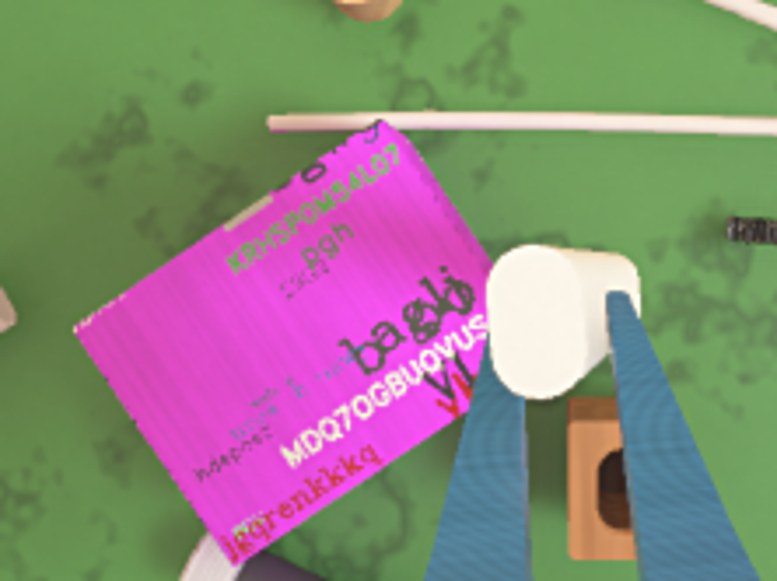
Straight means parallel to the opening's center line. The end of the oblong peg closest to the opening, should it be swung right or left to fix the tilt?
It should be swung left.
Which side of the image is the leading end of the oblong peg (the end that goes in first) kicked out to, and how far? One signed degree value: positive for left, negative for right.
-8°
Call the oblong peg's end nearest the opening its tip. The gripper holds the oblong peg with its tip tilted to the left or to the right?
The tip is tilted to the right.
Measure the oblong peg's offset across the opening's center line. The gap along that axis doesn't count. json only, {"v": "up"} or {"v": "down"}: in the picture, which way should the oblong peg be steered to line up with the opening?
{"v": "down"}
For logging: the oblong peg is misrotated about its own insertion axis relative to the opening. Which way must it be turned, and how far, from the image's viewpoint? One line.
clockwise 5 degrees
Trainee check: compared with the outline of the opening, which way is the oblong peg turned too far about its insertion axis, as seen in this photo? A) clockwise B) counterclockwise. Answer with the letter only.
B
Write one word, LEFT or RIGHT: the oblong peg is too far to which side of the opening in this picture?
LEFT
